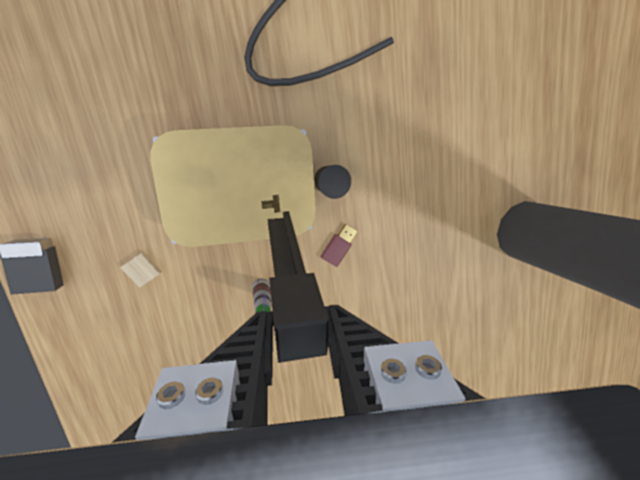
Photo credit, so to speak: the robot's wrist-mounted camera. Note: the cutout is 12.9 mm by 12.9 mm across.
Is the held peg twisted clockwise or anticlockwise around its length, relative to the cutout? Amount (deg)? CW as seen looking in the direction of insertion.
clockwise, 0.3°
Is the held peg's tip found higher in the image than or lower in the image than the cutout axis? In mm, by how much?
lower, 0.9 mm
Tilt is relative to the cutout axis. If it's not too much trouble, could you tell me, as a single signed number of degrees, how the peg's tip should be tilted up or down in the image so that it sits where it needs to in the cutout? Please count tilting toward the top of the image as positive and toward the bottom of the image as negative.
-15.8°
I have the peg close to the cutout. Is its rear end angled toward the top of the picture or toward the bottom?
Bottom
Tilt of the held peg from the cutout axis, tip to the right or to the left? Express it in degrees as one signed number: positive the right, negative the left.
-0.2
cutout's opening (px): (270, 204)
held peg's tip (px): (278, 221)
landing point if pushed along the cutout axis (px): (271, 205)
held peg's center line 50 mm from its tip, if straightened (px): (289, 246)
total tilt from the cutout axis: 15.8°
